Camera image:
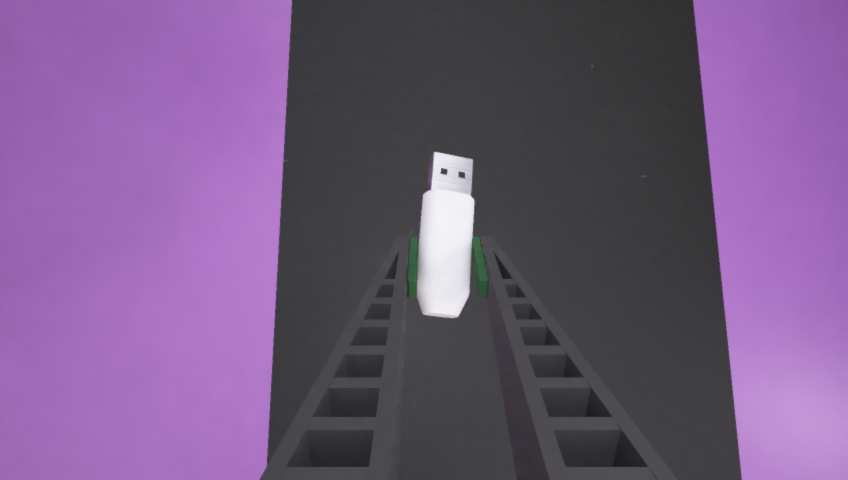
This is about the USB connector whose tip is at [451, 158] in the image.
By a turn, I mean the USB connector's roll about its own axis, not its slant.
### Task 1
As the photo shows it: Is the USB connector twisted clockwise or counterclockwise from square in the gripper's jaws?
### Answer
clockwise
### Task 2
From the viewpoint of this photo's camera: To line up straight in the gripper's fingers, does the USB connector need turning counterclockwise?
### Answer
yes
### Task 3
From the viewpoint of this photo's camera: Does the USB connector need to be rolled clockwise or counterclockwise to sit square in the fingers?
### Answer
counterclockwise
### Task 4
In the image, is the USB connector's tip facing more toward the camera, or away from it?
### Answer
away
